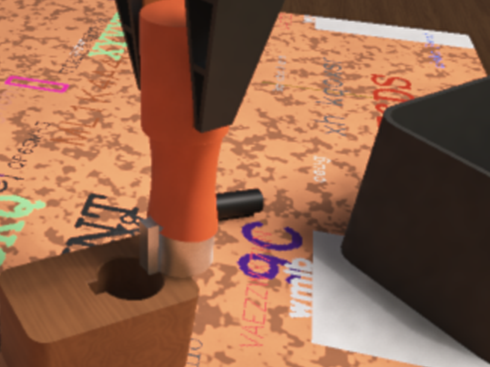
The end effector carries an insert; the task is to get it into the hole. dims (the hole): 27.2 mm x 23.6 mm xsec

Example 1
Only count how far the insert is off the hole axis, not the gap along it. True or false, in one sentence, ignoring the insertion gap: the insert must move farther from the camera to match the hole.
False, it must not move farther from the camera.
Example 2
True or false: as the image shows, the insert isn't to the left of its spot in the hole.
True
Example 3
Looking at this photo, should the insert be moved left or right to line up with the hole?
It should be moved left.
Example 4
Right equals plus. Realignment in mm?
-17.0 mm
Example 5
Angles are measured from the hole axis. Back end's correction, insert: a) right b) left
a
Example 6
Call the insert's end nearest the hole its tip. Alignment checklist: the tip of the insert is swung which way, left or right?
right
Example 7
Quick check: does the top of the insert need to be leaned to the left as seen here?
No.
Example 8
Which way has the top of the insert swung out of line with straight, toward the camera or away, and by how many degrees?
Away from the camera, 2°
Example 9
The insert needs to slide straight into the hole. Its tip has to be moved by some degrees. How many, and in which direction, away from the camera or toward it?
2 degrees, away from the camera.
